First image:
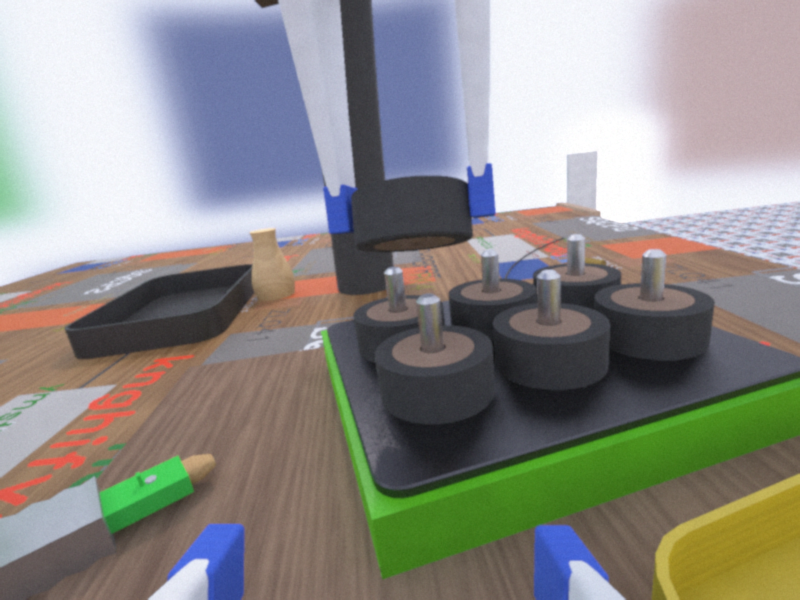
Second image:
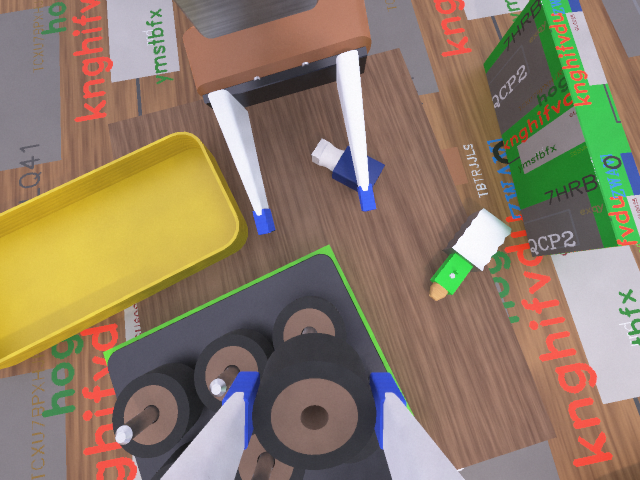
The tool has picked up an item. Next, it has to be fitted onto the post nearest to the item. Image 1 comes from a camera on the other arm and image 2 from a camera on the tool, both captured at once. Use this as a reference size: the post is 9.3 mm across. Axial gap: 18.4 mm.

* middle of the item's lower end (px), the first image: (414, 244)
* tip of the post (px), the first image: (427, 295)
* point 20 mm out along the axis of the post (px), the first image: (422, 245)
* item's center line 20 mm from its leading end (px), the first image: (410, 195)
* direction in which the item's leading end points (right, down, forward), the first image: [0.08, 1.00, -0.01]
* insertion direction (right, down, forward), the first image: [0.12, 0.94, 0.31]
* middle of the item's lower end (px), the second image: (314, 379)
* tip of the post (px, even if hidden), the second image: (307, 343)
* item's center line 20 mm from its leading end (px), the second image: (314, 416)
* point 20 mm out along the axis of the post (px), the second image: (304, 354)
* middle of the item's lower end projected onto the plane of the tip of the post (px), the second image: (315, 365)
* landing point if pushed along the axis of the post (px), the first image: (418, 287)

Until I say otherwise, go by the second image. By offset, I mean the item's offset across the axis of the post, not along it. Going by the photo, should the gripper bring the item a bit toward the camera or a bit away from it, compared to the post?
A bit toward the camera, 10.4 mm.

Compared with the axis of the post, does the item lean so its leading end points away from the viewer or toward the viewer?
toward

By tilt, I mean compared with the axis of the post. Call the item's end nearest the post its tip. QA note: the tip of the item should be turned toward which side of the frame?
Right

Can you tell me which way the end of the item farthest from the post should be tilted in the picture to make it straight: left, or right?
Left

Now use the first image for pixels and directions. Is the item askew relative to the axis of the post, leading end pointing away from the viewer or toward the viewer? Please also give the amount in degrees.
toward, 18 degrees
